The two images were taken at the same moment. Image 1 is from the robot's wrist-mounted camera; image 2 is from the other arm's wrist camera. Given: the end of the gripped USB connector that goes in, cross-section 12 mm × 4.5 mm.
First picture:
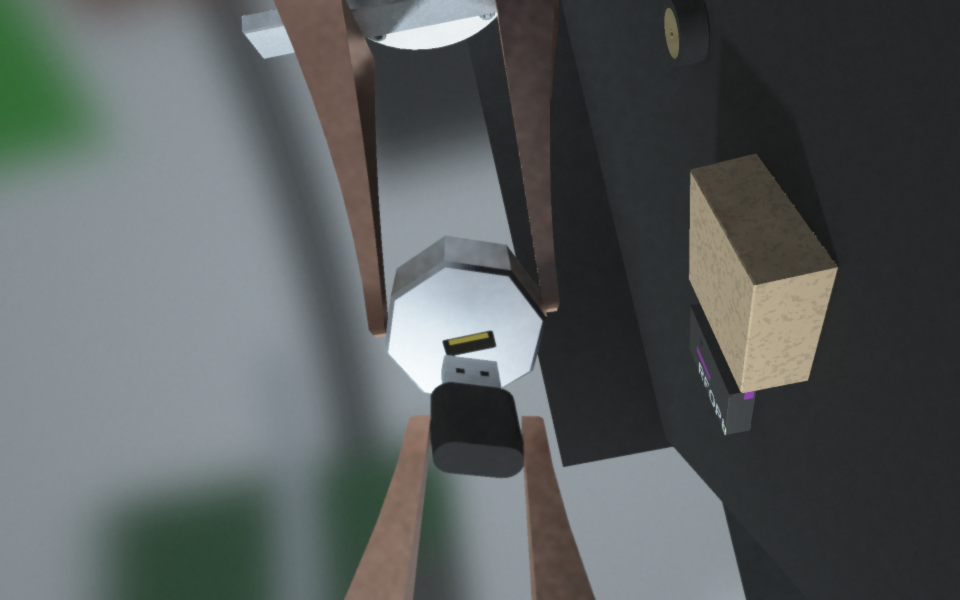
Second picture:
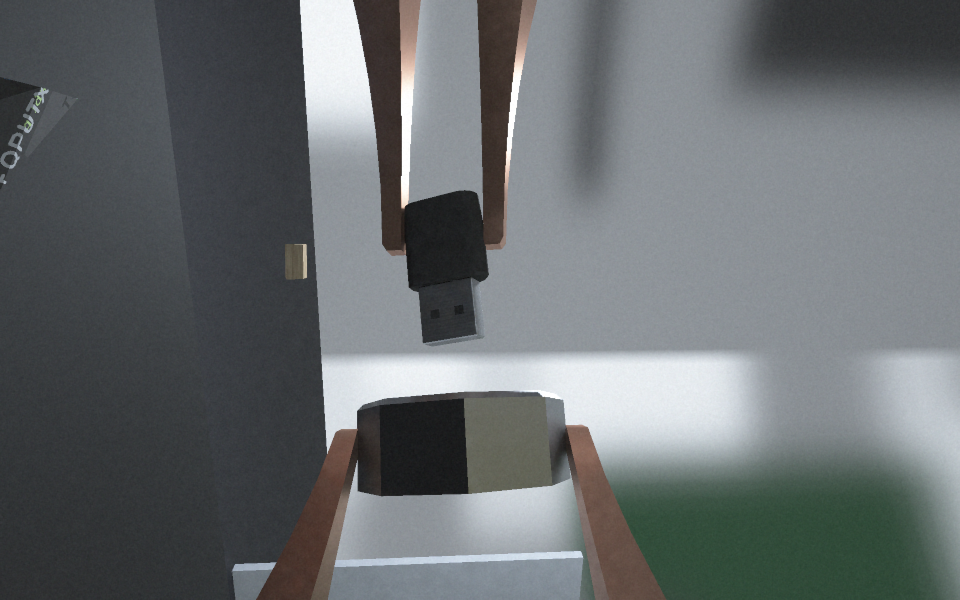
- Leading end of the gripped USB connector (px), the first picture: [468, 365]
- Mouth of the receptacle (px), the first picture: [469, 343]
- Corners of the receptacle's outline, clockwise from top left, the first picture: [441, 340], [492, 329], [496, 347], [446, 357]
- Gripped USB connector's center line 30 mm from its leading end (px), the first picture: [479, 460]
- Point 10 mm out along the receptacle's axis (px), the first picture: [470, 367]
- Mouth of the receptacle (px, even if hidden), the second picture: [457, 400]
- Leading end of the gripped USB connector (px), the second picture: [454, 341]
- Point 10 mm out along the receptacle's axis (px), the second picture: [454, 350]
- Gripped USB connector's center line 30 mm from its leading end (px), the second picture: [440, 202]
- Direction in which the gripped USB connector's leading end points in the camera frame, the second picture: [0.10, 0.97, -0.24]
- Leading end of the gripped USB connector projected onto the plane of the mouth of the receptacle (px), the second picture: [456, 399]
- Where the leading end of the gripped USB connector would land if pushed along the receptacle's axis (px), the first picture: [468, 338]
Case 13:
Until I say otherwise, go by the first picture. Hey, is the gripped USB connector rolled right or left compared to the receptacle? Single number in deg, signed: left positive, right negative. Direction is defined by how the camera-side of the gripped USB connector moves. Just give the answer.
-23.8
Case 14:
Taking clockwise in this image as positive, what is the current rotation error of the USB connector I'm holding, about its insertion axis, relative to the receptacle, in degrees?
+23.8°
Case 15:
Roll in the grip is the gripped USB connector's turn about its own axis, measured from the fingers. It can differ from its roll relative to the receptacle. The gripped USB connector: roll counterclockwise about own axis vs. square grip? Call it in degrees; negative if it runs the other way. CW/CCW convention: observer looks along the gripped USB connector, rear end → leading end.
-11.6
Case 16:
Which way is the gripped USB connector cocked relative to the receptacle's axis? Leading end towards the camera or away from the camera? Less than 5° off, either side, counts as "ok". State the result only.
ok
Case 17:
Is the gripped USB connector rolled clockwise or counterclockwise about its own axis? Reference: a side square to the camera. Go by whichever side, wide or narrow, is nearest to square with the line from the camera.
Clockwise
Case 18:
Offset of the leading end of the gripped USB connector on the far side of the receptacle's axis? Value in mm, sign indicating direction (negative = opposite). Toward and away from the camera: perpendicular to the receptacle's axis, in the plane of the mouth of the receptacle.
-1.6
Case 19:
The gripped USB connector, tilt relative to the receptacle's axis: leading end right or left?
Left
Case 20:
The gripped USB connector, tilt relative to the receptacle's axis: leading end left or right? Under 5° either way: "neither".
neither
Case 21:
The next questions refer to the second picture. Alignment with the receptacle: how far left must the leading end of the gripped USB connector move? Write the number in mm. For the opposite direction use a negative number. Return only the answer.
-0.1
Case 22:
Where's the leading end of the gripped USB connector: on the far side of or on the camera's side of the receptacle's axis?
Camera's side
